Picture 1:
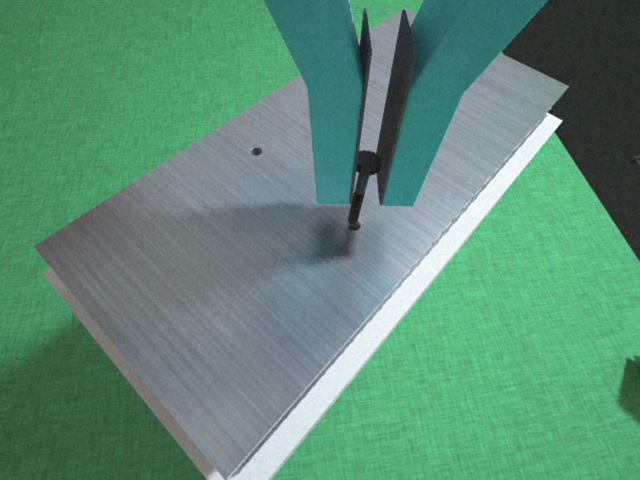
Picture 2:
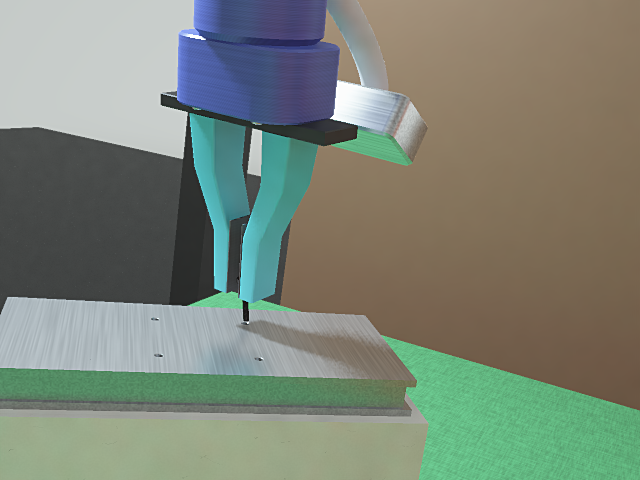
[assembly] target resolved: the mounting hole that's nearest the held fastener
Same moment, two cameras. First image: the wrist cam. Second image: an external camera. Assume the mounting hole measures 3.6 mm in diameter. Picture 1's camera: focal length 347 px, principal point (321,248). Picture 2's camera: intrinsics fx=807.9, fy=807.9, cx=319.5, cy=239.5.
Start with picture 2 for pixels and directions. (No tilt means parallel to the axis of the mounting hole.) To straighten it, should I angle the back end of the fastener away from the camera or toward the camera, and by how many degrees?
Away from the camera, 5 degrees

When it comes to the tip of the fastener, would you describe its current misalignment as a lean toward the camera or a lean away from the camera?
Away

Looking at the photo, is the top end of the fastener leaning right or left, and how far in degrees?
Left, 9°

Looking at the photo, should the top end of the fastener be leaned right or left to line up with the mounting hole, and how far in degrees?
Right, 9°

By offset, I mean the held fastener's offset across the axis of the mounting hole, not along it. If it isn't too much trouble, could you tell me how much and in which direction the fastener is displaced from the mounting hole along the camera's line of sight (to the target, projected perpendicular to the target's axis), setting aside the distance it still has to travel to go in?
1 mm toward the camera

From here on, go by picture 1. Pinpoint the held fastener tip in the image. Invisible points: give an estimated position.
(352,220)

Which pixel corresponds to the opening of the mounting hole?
(354,225)

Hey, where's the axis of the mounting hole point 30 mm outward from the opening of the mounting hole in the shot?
(370,152)

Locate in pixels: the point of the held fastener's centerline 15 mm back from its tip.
(362,181)

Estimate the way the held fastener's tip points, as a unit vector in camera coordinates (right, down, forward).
[-0.10, 0.62, 0.78]

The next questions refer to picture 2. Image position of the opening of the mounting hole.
(245,323)

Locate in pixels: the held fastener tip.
(246,320)

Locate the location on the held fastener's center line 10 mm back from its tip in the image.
(245,301)

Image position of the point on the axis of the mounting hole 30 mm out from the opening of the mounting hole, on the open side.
(252,263)

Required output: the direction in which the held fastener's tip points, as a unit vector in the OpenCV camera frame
[0.01, 0.94, 0.34]

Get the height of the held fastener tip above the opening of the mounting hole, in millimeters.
2

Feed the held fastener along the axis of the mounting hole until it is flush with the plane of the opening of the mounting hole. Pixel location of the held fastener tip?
(245,323)

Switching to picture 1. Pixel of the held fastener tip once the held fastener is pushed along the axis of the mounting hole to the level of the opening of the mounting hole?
(351,224)
